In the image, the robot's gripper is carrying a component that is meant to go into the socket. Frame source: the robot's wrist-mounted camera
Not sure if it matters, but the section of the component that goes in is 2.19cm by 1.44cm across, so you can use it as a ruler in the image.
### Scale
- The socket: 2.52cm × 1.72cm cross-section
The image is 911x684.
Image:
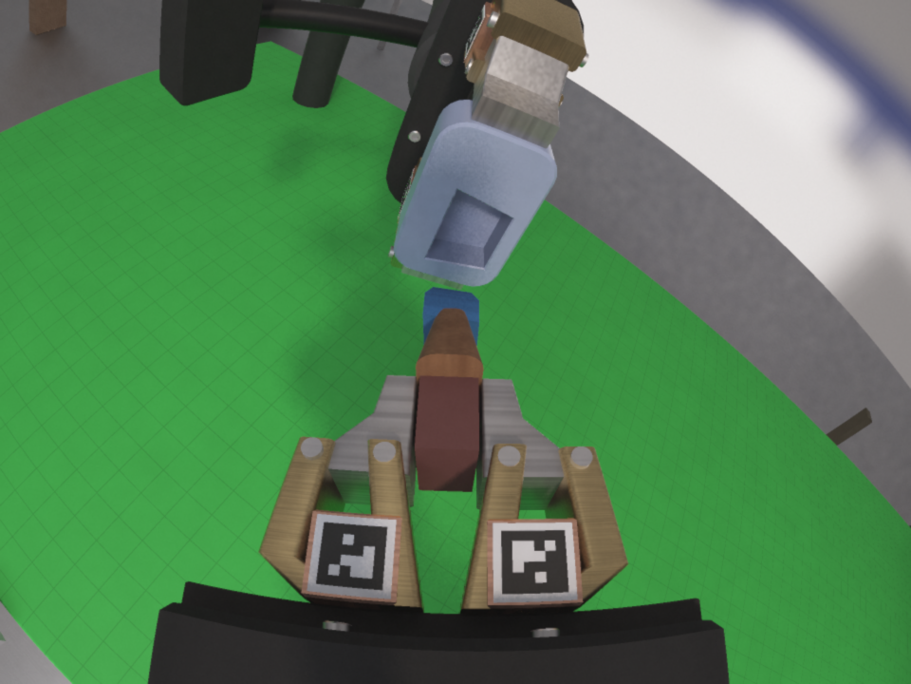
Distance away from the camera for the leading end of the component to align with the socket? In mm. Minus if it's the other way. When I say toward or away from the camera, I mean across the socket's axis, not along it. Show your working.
Tip at (451, 307), socket at (469, 235)
Gap along the axis ≈ 11.0 mm
Pushed straight in, it lands at (452, 281)
Its miss has a component of 46.4 px farther from the camera
Scale that way ≈ 2.62 px/mm
Offset = 46.4 / 2.62 = 17.7 mm
Answer: -17.7
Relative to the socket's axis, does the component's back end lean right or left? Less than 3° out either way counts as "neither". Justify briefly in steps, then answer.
Tip at (451, 307)
50 mm back along its center line: (446, 470)
If it were straight, that would be at (444, 469)
The difference has a component of 2.0 px right
At about 4.44 px/mm, that's 2.0 / 4.44 = 0.5 mm
Its back end leans asin(0.5 / 50) = 1° that way, so its tip points left
Answer: neither
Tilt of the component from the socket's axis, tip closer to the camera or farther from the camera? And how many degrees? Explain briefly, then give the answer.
Tip at (451, 307)
50 mm back along its center line: (446, 470)
If it were straight, that would be at (444, 469)
The difference has a component of 0.6 px farther from the camera
At about 1.82 px/mm, that's 0.6 / 1.82 = 0.3 mm
Its back end leans asin(0.3 / 50) = 0° that way
Answer: 0°
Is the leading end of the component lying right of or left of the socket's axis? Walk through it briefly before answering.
Tip at (451, 307), socket at (469, 235)
Gap along the axis ≈ 11.0 mm
Pushed straight in, it lands at (452, 281)
Its miss has a component of 15.3 px left
Scale that way ≈ 3.46 px/mm
Offset = 15.3 / 3.46 = 4.4 mm
Answer: Left
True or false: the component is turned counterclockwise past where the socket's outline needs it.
True
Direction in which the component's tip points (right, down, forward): [0.02, -0.78, 0.63]
